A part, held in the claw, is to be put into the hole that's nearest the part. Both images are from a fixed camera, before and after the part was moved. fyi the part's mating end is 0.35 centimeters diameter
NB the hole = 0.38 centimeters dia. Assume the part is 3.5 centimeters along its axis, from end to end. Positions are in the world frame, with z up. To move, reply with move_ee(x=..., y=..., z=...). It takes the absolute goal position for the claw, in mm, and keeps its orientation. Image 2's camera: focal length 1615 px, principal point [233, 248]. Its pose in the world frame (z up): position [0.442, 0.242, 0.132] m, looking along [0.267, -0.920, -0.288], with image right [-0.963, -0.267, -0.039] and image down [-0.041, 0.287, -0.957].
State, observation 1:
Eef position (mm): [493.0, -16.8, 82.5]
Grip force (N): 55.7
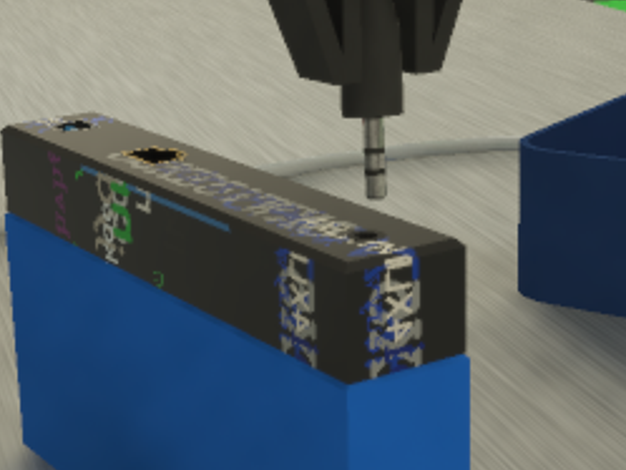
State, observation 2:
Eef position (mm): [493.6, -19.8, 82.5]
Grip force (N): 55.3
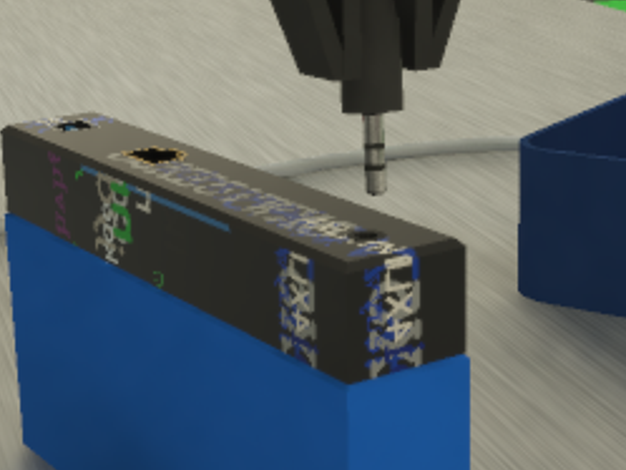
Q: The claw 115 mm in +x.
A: move_ee(x=608.6, y=-19.8, z=82.5)
